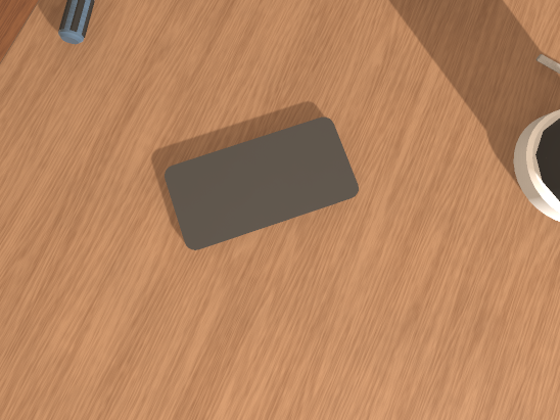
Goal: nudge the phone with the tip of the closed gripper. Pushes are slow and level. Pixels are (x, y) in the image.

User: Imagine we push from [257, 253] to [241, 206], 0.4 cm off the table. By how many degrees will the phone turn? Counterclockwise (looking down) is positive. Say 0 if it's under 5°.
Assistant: -16
